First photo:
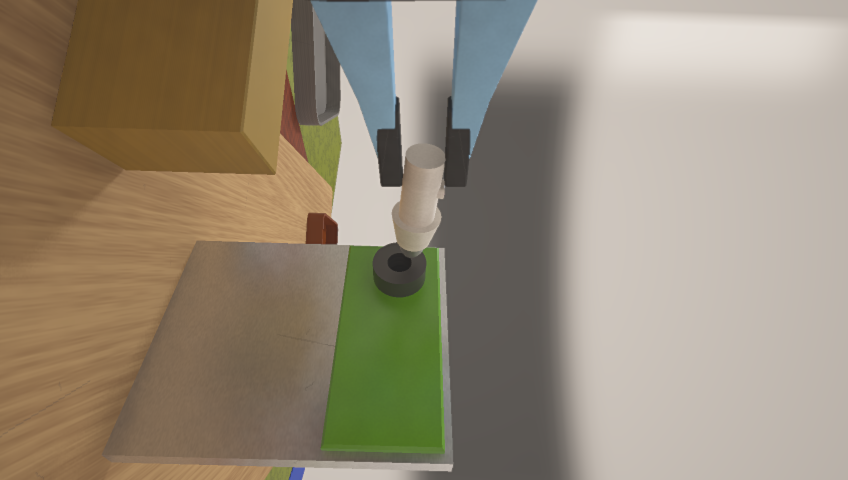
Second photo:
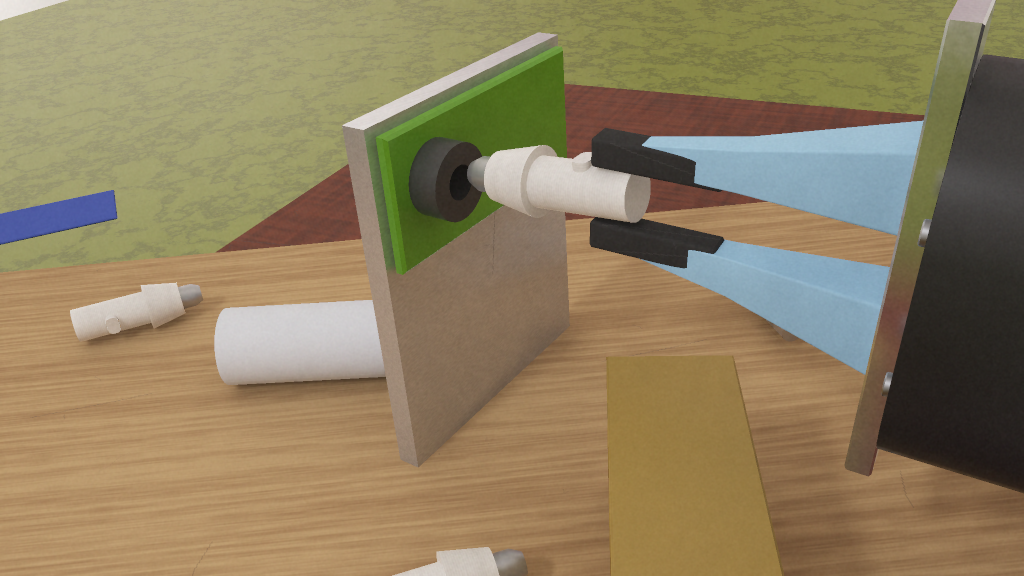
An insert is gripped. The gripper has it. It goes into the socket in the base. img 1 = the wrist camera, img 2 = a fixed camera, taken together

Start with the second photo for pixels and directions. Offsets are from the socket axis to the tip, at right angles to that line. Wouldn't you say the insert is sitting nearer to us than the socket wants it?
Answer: Yes

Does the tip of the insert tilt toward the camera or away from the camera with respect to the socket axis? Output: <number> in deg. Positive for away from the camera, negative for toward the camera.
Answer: 2

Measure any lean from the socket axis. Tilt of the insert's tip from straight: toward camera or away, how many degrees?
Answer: Away, 2°

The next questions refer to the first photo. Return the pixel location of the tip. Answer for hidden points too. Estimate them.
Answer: [410, 252]

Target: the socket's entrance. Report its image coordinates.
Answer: [399, 262]

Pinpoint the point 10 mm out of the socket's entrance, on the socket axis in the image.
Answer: [399, 246]

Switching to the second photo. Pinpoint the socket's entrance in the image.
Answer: [460, 182]

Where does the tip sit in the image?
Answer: [474, 172]

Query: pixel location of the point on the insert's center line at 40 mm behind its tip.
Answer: [606, 190]

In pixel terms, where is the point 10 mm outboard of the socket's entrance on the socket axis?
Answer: [490, 189]

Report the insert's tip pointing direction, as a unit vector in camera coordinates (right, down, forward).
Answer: [-0.82, -0.18, 0.54]

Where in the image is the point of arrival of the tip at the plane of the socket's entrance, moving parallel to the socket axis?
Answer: [457, 168]

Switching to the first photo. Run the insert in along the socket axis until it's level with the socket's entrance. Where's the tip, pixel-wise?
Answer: [410, 260]
